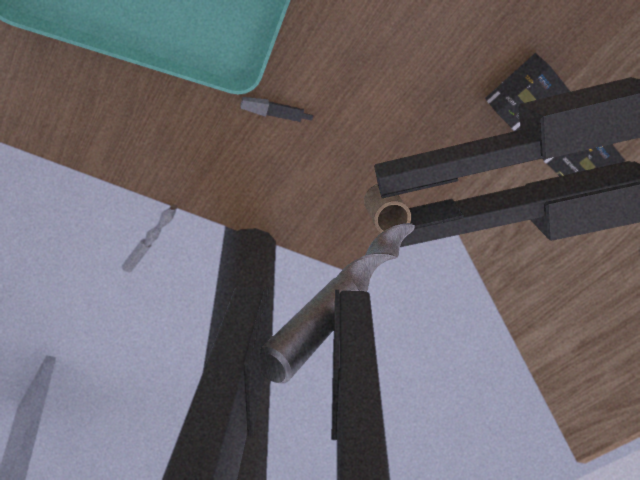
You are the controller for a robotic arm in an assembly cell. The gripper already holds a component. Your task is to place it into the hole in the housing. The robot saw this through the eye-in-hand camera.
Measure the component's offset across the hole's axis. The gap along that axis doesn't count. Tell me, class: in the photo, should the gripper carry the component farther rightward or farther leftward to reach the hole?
It should carry it farther rightward.

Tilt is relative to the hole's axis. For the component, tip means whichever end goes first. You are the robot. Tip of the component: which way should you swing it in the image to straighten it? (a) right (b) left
b

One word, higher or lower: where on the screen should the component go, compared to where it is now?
lower

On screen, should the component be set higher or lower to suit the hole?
lower

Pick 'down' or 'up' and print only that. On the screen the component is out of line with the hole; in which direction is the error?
up

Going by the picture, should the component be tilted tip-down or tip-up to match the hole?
tip-down
